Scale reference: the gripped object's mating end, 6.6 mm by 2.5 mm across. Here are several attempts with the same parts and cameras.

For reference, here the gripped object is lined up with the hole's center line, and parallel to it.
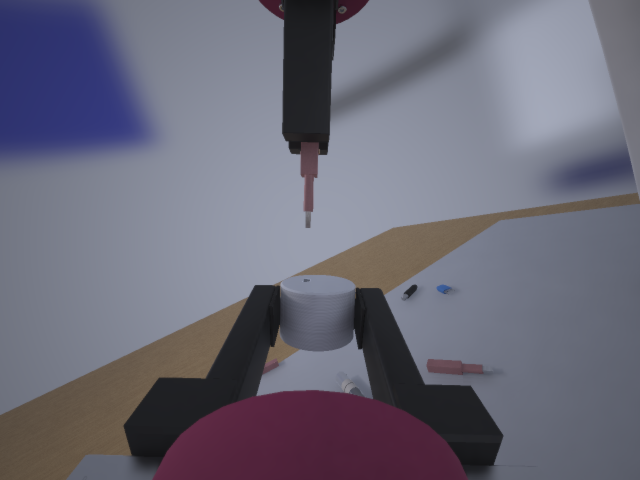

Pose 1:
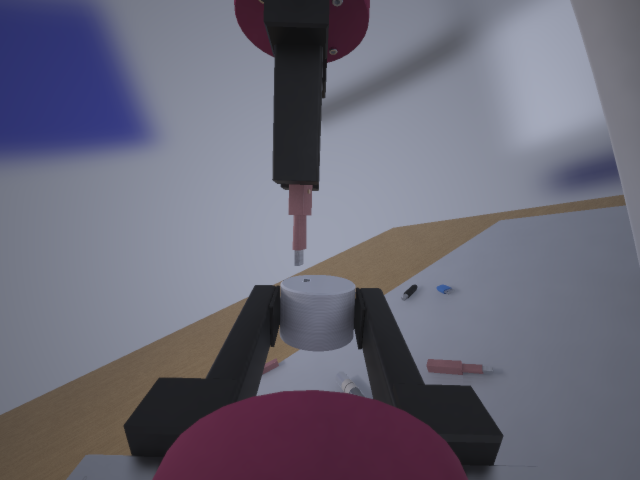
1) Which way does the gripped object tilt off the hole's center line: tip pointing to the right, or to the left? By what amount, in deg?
0 degrees
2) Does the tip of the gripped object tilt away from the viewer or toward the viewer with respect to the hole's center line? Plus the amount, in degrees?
0 degrees
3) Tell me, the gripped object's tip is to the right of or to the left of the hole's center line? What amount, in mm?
Left, 4 mm
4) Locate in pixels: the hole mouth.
(306, 280)

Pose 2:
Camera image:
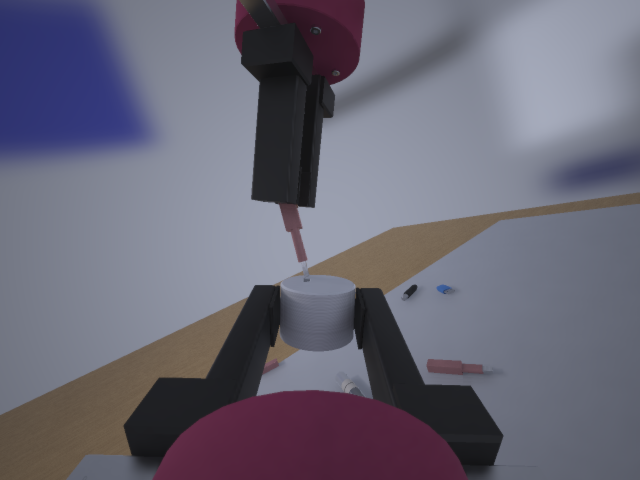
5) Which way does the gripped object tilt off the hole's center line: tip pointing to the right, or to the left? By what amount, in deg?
Right, 16 degrees
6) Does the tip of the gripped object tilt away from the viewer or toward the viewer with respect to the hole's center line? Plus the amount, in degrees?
Toward, 8 degrees
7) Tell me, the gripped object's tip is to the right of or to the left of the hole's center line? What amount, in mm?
0 mm
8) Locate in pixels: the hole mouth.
(306, 280)

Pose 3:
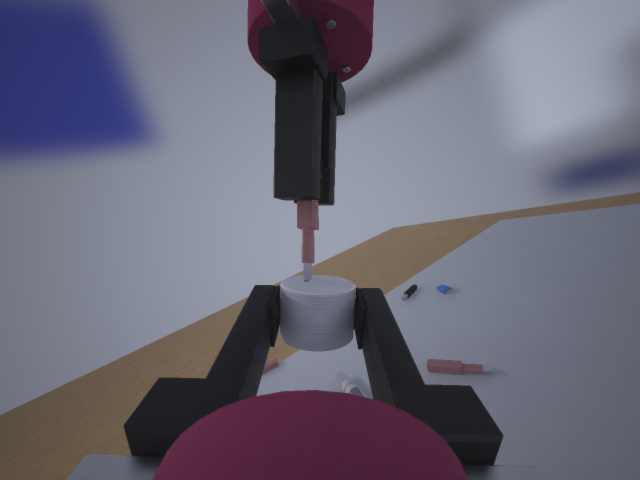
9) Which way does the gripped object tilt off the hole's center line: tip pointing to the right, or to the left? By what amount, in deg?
Right, 1 degree
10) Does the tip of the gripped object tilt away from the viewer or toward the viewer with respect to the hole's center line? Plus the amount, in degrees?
Toward, 11 degrees
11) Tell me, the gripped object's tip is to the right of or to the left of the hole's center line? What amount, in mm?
Right, 1 mm
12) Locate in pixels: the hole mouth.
(306, 280)

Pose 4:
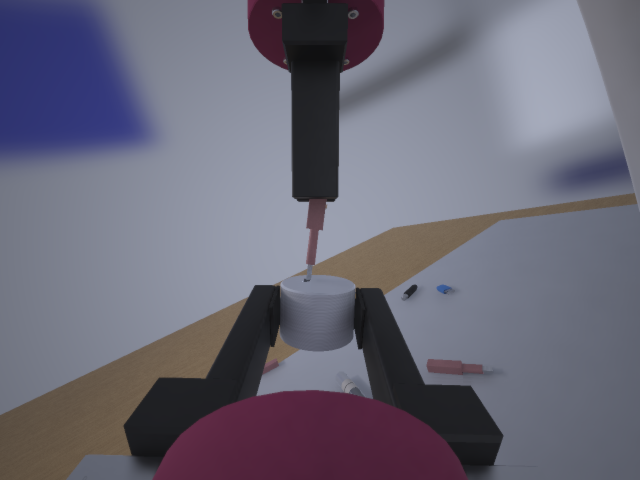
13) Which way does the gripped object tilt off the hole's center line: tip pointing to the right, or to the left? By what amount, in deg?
Left, 5 degrees
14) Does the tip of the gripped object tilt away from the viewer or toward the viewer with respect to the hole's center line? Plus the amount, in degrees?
0 degrees
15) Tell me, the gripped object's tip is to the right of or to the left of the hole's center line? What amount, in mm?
Right, 1 mm
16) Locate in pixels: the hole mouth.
(306, 280)

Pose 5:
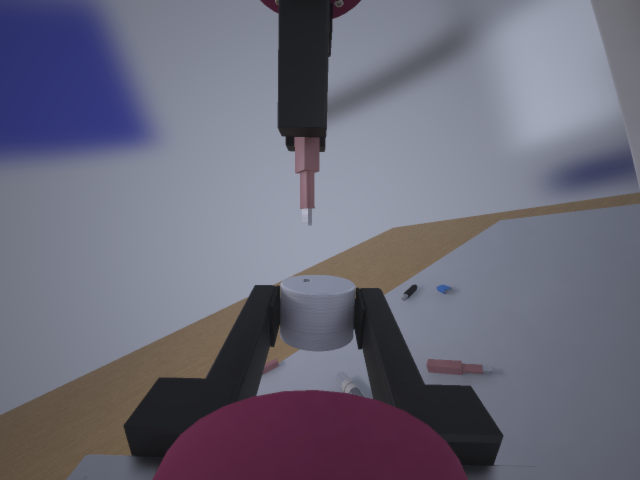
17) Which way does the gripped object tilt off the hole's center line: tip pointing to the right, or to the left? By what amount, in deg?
Right, 2 degrees
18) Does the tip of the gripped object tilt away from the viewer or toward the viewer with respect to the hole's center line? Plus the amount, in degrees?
Toward, 1 degree
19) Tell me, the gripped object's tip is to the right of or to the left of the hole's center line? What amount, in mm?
0 mm
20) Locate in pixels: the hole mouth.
(306, 280)

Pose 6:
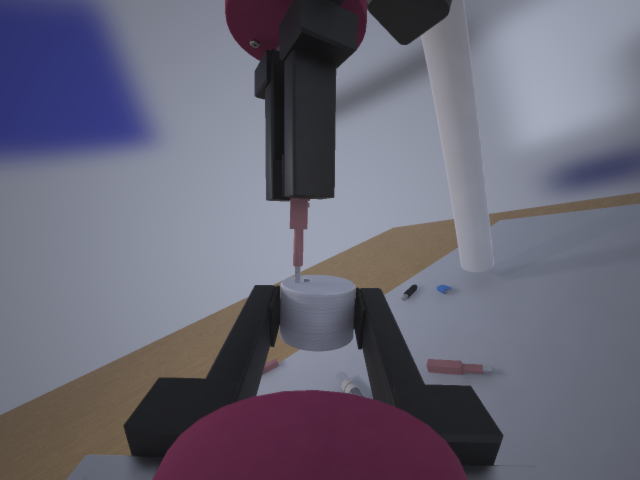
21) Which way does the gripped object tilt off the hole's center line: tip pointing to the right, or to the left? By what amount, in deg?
0 degrees
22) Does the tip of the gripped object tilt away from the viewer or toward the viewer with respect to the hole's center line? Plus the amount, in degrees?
Toward, 3 degrees
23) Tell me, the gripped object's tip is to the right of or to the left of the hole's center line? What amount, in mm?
Left, 5 mm
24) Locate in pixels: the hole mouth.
(306, 280)

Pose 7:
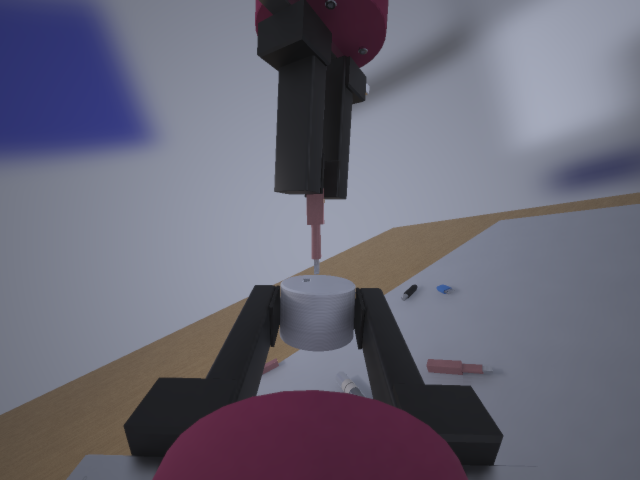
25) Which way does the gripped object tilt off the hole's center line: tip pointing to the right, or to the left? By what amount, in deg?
Right, 3 degrees
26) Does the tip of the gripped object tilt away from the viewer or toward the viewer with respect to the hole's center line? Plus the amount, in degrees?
Away, 1 degree
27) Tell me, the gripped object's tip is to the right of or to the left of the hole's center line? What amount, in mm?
Right, 5 mm
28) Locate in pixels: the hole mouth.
(306, 280)
